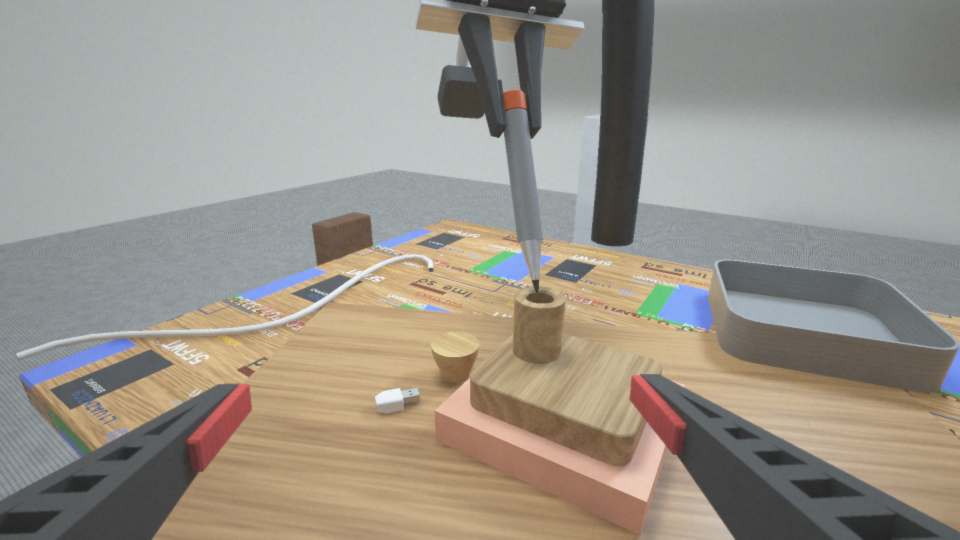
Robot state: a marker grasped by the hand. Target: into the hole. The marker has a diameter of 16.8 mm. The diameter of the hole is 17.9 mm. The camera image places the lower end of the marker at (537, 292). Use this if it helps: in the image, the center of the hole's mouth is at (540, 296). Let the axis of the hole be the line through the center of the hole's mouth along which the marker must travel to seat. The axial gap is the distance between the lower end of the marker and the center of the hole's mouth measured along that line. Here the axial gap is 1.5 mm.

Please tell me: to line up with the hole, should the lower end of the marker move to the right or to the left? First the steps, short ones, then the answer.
Bottom at (537, 292), hole at (540, 296)
Gap along the axis ≈ 1.5 mm
Pushed straight in, it lands at (537, 294)
Its miss has a component of 3.1 px to the left
Scale that way ≈ 1.58 px/mm
Offset = 3.1 / 1.58 = 2.0 mm
Answer: right

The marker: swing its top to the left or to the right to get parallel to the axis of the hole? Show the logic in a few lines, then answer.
Bottom at (537, 292)
50 mm back along its center line: (527, 215)
If it were straight, that would be at (541, 216)
The difference has a component of 15.1 px to the left
At about 1.62 px/mm, that's 15.1 / 1.62 = 9.3 mm
Its top leans asin(9.3 / 50) = 11° that way, so its bottom points to the right
Answer: right

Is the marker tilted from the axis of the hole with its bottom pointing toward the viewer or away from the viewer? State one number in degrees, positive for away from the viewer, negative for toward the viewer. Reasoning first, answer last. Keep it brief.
If it were straight, the marker would be seen about 66° from end-on
It's seen about 90° from end-on
Its top leans 90 - 66 = 24° away from the viewer, so its bottom points toward the viewer
Answer: -24

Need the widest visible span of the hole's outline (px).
28 px

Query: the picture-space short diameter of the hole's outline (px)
12 px

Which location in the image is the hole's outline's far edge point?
(540, 290)

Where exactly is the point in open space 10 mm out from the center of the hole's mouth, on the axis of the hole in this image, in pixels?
(540, 282)

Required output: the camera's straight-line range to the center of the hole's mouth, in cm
29.3 cm
